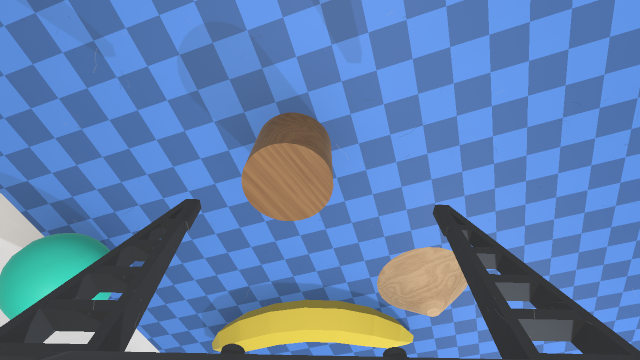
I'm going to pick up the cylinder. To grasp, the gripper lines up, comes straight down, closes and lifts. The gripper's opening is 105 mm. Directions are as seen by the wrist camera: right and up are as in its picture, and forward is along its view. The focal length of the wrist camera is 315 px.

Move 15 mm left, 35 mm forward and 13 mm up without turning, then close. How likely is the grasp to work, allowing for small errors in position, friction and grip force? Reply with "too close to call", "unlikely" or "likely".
too close to call

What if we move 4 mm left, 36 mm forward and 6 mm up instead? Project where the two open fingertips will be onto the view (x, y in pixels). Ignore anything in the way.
(217, 188) and (402, 192)

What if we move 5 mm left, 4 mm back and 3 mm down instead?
(186, 212) and (425, 217)

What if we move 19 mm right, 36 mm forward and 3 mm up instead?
(258, 194) and (444, 198)

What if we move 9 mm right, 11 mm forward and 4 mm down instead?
(227, 211) and (443, 215)

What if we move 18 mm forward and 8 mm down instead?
(214, 216) and (420, 220)
